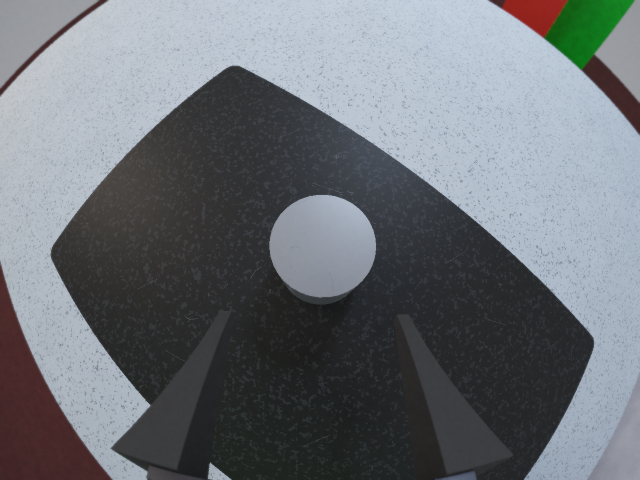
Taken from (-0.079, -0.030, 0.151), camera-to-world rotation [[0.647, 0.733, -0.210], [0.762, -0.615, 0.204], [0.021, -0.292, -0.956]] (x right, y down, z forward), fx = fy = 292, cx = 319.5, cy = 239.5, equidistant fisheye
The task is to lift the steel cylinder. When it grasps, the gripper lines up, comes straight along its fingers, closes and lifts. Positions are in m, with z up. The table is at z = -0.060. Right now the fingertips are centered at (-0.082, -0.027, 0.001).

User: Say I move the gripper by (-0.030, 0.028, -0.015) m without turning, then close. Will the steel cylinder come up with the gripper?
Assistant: Yes.
